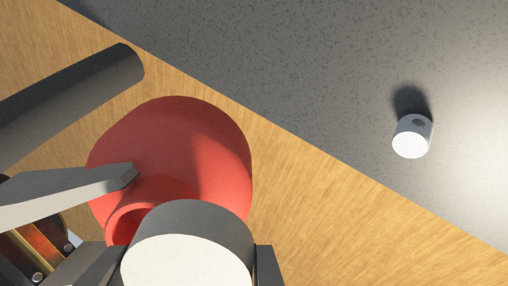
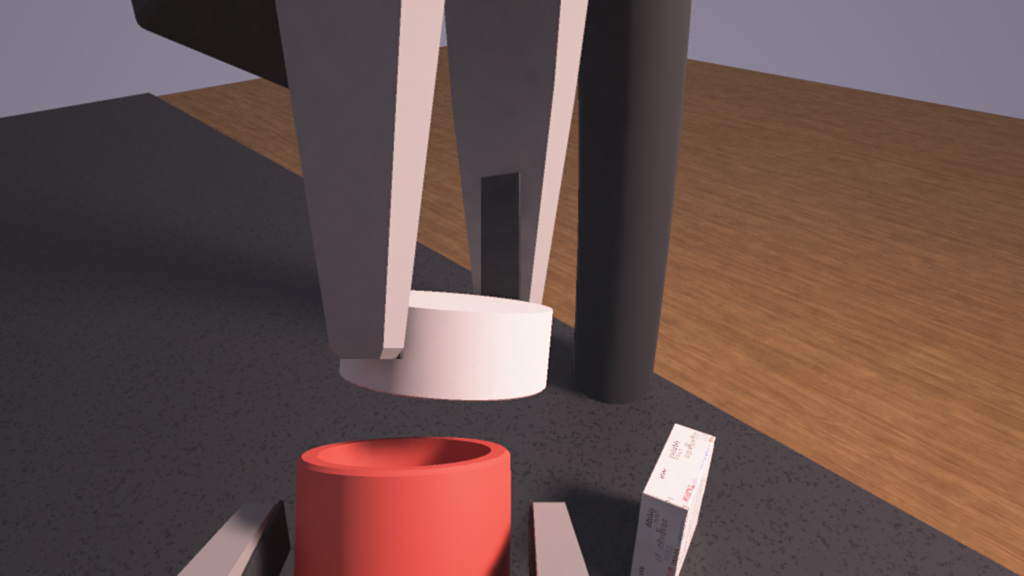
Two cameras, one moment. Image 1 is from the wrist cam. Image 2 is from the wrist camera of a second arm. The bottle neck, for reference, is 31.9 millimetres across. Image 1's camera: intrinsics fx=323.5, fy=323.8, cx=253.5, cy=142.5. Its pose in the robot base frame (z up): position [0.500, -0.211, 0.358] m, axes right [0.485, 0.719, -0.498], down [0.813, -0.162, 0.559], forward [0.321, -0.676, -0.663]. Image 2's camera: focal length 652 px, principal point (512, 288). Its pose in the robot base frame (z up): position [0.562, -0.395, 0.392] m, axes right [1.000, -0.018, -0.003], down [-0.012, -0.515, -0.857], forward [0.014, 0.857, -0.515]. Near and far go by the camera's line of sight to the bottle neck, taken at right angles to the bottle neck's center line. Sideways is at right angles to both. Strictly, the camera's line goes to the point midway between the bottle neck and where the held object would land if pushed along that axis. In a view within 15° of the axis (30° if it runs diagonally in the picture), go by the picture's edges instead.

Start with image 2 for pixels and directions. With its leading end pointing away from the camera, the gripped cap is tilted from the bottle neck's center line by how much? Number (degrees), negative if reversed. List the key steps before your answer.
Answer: If it were straight, the gripped cap would be seen about 87° from end-on
It's seen about 79° from end-on
Its rear end leans 87 - 79 = 8° nearer to the camera, so its leading end points further from the camera
=> 8
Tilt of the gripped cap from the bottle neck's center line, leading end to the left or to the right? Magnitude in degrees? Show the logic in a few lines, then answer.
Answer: Leading end at (444, 376)
10 mm back along its center line: (448, 323)
If it were straight, that would be at (444, 322)
The difference has a component of 4.0 px to the right
At about 5.45 px/mm, that's 4.0 / 5.45 = 0.7 mm
Its rear end leans asin(0.7 / 10) = 4° that way, so its leading end points to the left
=> Left, 4°
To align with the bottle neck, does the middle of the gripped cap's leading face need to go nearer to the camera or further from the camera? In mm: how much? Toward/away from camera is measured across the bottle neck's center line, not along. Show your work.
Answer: Image 2: leading end at (444, 376), bottle neck at (406, 451)
Image 1: leading end at (196, 243), bottle neck at (148, 239)
Let g be the gap along the axis, d the offset away from image 2's camera, and s the offset to the right in image 2
s ≈ 6.2 mm
In image 2 it looks 13.1 mm out along the axis: 0.99 g + 0.16 d = 13.1
In image 1 it looks -3.6 mm out along the axis: 0.65 g - 0.66 d + 0.36 s = -3.6
Solving: g = 10.2 mm, d = 18.9 mm
=> Nearer, 18.9 mm
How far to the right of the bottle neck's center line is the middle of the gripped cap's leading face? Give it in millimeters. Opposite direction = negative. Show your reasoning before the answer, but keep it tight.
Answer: Leading end at (444, 376), bottle neck at (406, 451)
Gap along the axis ≈ 10.2 mm
Pushed straight on, it lands at (443, 433)
Its miss has a component of 37.4 px to the right
Scale that way ≈ 6.0 px/mm
Offset = 37.4 / 6.0 = 6.2 mm
=> 6.2
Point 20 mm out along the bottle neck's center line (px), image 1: (130, 282)
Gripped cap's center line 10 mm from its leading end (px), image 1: (189, 269)
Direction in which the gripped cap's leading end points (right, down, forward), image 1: [0.06, -0.50, 0.87]
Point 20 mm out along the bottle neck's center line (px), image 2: (407, 320)
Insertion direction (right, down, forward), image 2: [0.00, 1.00, -0.08]
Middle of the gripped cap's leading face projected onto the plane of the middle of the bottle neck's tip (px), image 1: (200, 224)
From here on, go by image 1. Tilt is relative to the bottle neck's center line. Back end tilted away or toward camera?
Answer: away
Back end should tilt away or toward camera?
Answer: toward
